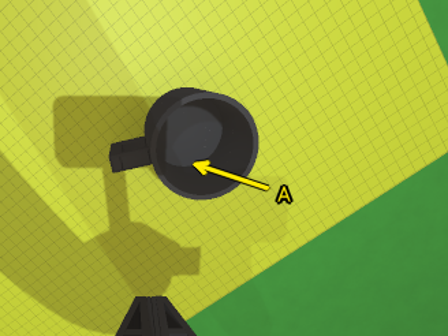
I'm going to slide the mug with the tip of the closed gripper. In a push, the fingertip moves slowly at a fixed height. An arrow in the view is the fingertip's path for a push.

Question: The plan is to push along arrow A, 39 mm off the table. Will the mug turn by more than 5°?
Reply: Yes.
